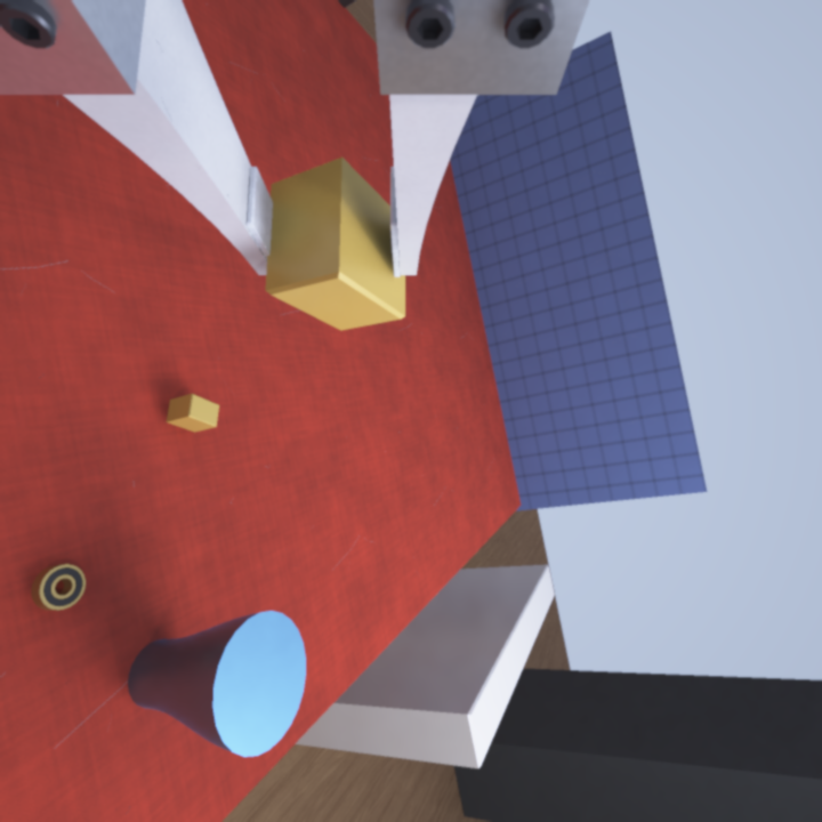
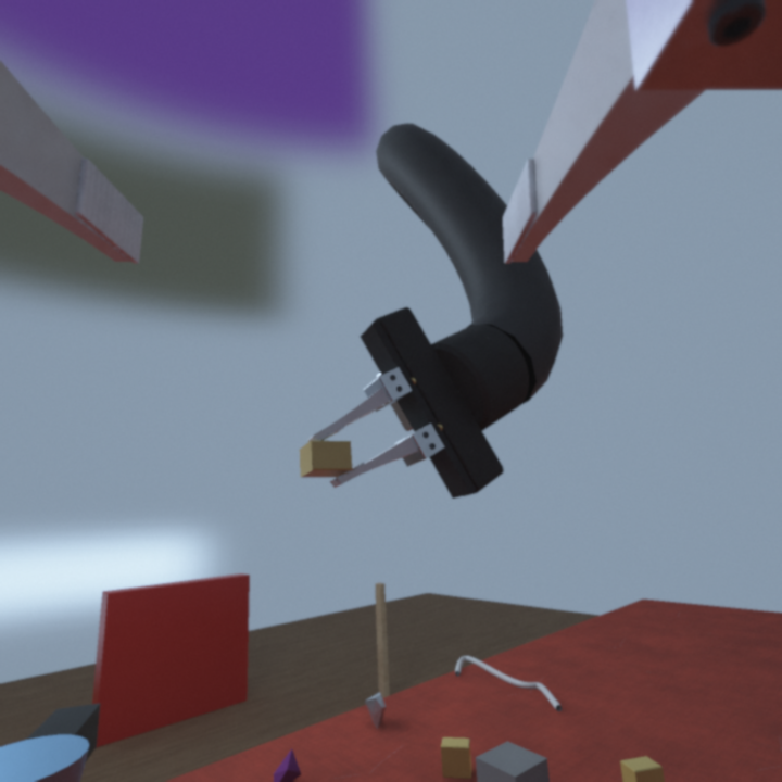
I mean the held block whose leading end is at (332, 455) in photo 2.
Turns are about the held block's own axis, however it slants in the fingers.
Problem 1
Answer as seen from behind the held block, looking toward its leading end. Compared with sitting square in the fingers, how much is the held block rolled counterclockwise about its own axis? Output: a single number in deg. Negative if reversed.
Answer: 28
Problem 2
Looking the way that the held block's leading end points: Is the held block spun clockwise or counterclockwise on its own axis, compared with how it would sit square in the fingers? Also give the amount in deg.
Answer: 28° counterclockwise
